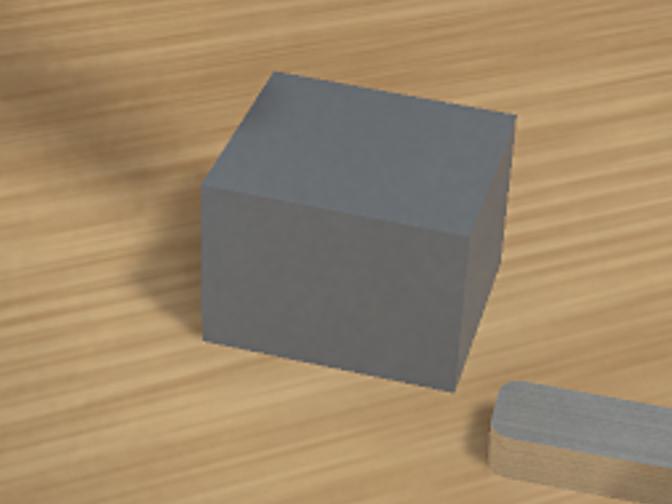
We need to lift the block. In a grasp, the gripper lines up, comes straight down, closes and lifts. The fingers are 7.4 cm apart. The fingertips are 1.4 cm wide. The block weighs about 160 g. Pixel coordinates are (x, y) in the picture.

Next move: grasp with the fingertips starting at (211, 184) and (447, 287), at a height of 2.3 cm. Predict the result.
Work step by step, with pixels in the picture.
Way in: a finger hits the block at (474, 196).
Answer: A finger hits the block on the way in.
